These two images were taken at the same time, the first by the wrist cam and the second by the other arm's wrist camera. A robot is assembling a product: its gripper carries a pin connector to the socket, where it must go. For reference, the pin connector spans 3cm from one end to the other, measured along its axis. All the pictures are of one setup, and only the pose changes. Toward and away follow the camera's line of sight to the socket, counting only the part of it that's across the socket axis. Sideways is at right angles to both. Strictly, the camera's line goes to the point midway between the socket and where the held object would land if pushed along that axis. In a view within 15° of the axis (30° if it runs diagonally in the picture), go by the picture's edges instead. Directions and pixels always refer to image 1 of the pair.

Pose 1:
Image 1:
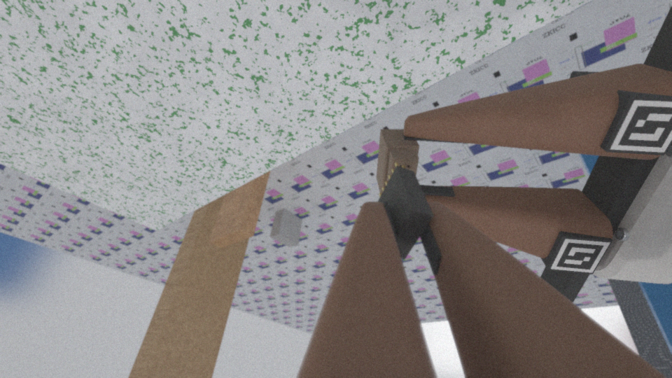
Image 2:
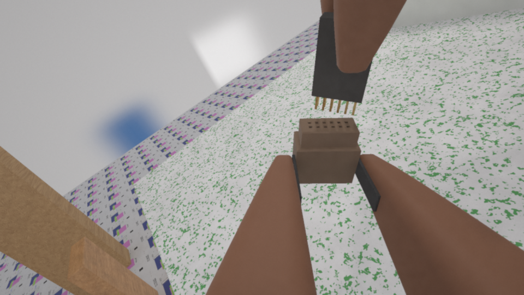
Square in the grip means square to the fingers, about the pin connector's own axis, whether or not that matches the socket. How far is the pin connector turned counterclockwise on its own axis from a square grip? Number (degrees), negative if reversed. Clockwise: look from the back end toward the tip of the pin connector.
-20
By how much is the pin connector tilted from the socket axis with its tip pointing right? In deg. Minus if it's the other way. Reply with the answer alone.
0
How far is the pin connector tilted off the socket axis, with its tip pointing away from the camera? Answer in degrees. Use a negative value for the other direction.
0
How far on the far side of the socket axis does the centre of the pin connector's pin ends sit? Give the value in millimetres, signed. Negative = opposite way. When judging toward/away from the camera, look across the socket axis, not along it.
-4.2
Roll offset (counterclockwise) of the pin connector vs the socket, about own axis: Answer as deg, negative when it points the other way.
-20
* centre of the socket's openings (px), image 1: (402, 182)

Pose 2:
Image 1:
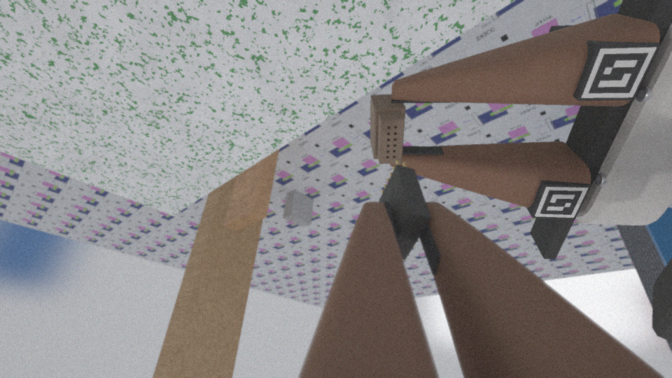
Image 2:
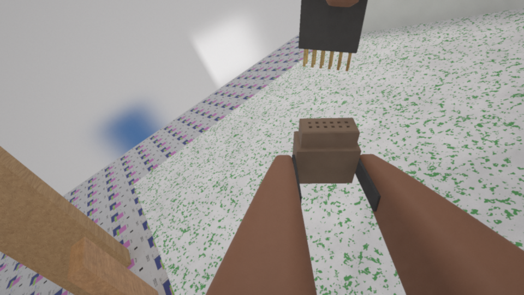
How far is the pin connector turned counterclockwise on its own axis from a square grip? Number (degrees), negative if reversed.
-16
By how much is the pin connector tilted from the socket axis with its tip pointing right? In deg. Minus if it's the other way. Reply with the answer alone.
2
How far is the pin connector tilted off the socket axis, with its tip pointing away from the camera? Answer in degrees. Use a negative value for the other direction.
1
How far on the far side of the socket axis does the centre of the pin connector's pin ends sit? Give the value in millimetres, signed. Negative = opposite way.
2.3
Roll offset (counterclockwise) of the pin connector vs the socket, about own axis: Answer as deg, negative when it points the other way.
-20
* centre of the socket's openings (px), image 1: (391, 142)

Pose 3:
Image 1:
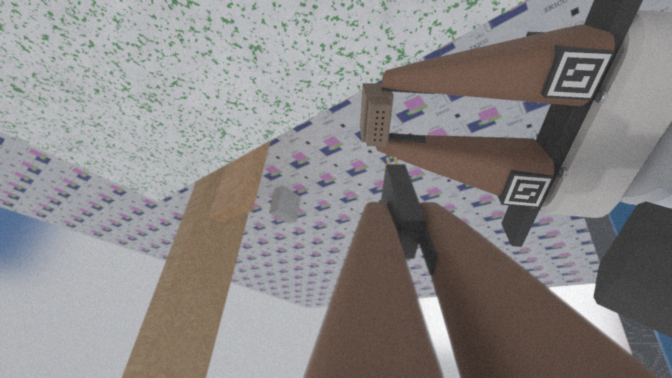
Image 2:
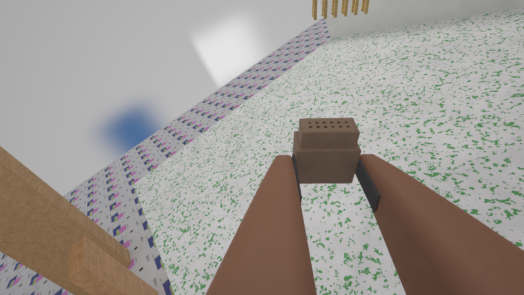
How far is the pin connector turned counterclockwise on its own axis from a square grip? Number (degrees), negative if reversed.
0
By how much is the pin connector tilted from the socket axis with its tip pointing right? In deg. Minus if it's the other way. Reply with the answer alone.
-1
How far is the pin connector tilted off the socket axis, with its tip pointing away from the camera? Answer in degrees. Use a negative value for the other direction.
-6
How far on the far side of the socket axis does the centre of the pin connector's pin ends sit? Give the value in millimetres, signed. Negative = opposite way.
1.8
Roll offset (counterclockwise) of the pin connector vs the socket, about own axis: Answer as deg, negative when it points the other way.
0
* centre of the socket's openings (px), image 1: (379, 126)

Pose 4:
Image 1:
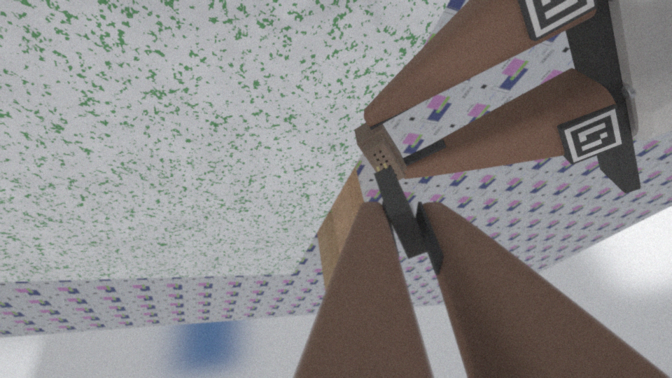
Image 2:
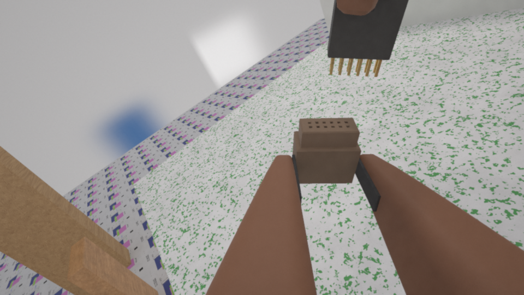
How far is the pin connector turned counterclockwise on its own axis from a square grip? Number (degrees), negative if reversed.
25
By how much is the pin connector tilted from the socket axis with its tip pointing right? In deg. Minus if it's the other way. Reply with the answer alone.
-3
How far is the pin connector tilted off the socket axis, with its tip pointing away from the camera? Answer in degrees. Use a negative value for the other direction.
1
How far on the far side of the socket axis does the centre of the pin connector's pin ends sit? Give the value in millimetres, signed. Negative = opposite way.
-4.4
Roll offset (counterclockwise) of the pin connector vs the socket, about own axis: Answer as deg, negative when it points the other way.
-9
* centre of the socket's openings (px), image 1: (385, 165)
